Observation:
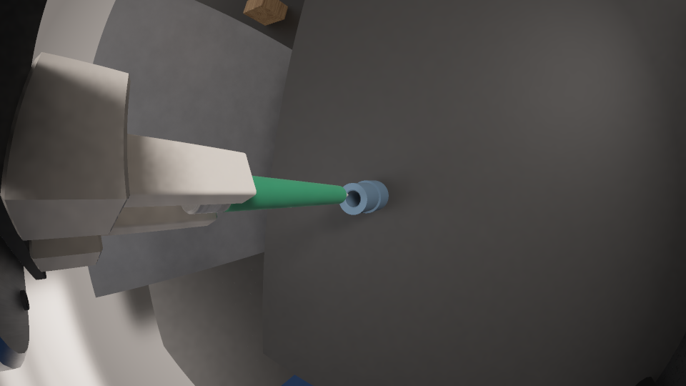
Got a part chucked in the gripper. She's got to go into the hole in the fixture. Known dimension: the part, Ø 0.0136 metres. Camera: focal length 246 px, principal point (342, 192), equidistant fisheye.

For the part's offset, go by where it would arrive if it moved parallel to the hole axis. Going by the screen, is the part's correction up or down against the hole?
The correction is down on the screen.
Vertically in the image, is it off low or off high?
High
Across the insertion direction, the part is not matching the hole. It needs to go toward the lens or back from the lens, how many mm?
Toward the lens, 2 mm.
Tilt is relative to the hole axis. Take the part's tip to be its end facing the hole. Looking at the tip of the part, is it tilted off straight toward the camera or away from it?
Away
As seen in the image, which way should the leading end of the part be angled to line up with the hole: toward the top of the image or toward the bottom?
top
